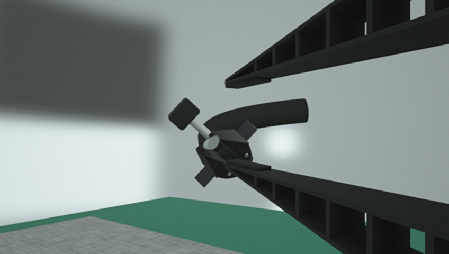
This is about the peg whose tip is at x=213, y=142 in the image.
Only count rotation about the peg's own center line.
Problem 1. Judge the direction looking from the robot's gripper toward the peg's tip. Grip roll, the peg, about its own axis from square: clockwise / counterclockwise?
Clockwise
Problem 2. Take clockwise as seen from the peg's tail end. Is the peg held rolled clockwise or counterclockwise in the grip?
Clockwise
